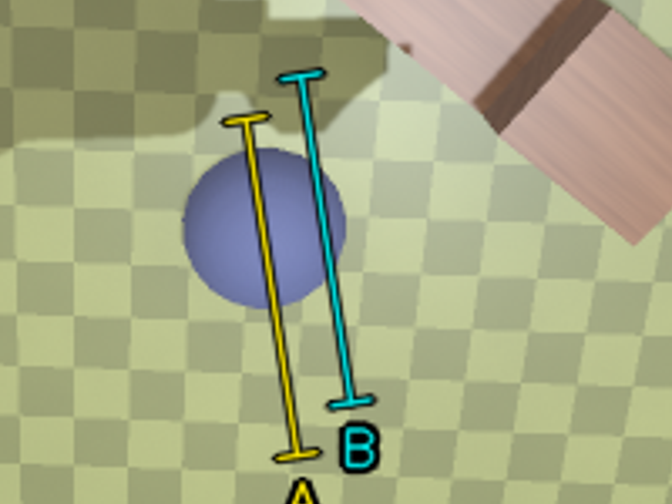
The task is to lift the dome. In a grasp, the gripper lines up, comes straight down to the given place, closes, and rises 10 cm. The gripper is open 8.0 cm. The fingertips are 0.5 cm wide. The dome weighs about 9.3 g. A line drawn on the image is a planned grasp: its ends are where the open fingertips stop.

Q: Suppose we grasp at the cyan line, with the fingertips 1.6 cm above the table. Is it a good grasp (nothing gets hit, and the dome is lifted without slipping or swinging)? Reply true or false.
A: false
